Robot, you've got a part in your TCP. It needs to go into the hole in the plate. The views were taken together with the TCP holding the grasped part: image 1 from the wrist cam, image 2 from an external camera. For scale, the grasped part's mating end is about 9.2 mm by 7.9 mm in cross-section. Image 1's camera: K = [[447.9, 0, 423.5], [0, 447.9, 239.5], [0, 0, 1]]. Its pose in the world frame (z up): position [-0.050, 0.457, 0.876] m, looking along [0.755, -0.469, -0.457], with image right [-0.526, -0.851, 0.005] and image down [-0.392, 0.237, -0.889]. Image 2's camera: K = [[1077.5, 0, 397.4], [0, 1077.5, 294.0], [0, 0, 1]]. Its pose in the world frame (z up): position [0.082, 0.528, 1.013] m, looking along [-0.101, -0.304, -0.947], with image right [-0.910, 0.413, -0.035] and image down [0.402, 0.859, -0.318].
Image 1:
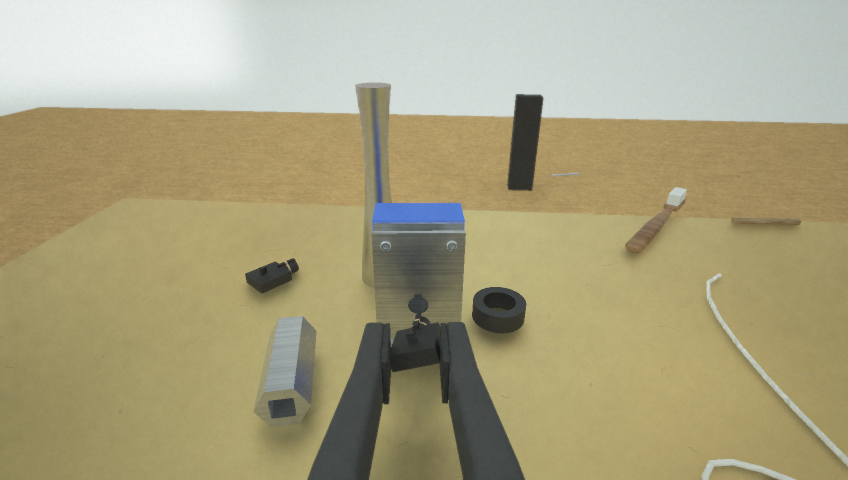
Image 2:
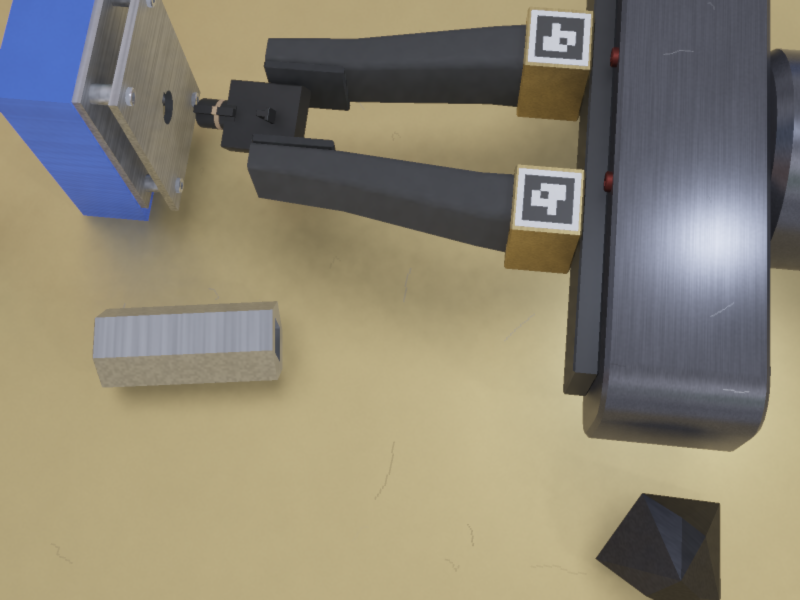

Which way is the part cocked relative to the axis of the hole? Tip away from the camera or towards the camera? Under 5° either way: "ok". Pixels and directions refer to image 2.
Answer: Away
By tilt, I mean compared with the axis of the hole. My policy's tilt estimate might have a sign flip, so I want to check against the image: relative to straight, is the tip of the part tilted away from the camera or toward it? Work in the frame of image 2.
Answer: The tip is tilted away from the camera.
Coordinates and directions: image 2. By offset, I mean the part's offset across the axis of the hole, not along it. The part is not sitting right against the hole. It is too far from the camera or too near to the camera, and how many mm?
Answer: Too far from the camera, by 4.2 mm.
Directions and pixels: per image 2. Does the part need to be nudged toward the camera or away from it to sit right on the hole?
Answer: Toward it
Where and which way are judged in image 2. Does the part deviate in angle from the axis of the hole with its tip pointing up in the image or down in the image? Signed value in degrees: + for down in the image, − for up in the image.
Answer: -1
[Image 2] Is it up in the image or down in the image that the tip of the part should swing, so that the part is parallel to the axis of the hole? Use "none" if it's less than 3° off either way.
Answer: none
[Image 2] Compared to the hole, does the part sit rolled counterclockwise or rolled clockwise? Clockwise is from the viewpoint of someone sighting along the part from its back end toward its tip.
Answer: Counterclockwise
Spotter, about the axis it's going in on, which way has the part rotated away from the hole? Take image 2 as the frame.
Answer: Counterclockwise
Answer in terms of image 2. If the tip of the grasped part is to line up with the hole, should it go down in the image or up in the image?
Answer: Up
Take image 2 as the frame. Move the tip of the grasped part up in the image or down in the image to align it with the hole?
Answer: Up
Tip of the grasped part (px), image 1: [421, 324]
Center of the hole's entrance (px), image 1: [418, 305]
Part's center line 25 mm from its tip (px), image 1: [414, 354]
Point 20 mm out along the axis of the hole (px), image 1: [418, 334]
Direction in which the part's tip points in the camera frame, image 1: [0.10, -0.27, 0.96]
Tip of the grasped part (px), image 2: [202, 112]
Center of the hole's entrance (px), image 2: [168, 107]
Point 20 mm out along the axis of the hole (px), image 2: [242, 113]
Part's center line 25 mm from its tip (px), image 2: [287, 121]
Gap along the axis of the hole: 8.1 mm
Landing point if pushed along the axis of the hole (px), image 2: [172, 110]
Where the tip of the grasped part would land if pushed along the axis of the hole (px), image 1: [421, 312]
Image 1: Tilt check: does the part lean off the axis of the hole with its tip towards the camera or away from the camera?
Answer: Away
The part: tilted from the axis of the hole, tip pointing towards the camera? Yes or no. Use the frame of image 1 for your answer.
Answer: No
